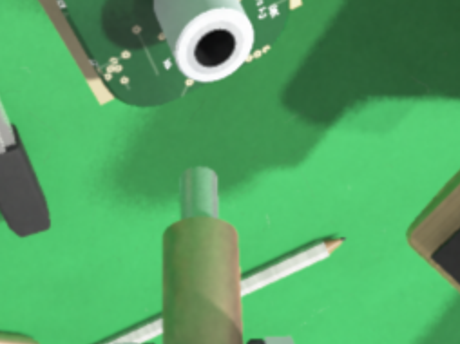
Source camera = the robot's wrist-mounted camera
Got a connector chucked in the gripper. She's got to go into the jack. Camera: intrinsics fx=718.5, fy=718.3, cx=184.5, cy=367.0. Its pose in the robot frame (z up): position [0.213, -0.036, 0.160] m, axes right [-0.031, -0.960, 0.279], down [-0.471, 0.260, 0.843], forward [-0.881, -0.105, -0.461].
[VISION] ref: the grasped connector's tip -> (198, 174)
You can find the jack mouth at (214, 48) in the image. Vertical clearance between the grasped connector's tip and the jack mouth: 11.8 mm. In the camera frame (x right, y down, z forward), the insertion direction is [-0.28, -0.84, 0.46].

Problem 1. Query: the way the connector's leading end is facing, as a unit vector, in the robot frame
[0.10, -0.27, -0.96]
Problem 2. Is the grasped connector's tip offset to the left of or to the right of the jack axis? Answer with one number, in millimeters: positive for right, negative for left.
-9.3
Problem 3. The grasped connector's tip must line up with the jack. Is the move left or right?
right
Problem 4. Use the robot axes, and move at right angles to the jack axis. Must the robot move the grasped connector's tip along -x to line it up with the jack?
no
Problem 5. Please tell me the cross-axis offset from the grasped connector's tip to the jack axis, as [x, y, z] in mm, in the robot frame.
[11.2, -6.2, 0.0]
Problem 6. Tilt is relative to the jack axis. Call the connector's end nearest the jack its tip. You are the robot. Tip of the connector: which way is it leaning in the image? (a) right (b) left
a
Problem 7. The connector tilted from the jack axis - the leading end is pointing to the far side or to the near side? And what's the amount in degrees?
1° to the near side
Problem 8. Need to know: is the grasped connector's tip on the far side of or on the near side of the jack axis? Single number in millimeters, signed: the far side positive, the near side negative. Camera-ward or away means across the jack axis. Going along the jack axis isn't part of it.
8.9
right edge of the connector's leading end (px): (210, 171)
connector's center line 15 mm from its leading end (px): (200, 262)
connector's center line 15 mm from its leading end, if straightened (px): (229, 252)
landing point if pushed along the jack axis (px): (176, 119)
